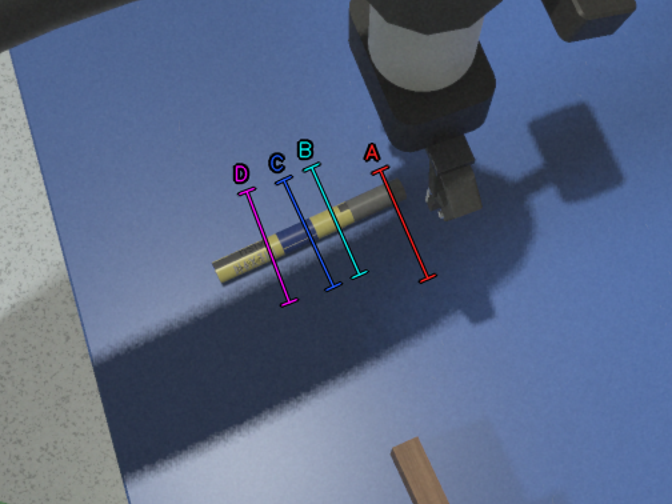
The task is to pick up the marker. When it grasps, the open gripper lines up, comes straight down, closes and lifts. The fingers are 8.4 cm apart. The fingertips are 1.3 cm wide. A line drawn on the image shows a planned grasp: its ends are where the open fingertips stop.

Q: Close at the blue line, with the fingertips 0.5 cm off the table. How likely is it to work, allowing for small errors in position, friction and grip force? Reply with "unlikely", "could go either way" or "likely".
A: likely
